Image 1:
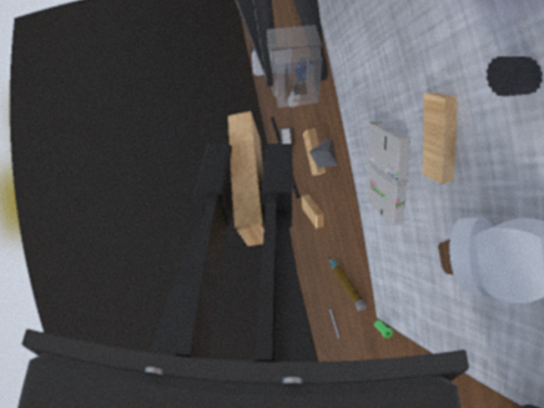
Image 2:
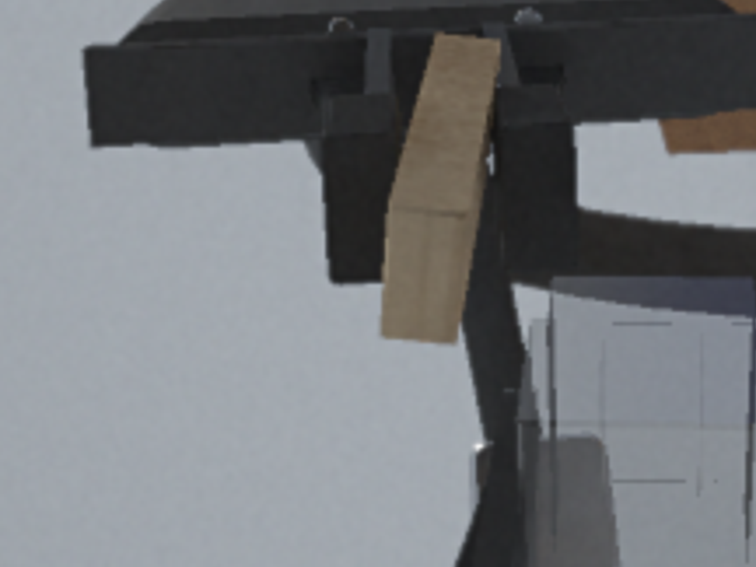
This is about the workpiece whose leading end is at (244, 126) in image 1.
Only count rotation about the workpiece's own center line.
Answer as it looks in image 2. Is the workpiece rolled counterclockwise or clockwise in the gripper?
Clockwise
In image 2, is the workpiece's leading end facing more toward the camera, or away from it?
Toward
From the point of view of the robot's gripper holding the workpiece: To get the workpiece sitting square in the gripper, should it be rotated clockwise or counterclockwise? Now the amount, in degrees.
6 deg clockwise
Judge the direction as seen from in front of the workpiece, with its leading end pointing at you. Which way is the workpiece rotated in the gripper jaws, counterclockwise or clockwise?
Clockwise
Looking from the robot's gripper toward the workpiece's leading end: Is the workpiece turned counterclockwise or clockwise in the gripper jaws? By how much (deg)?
6 deg counterclockwise
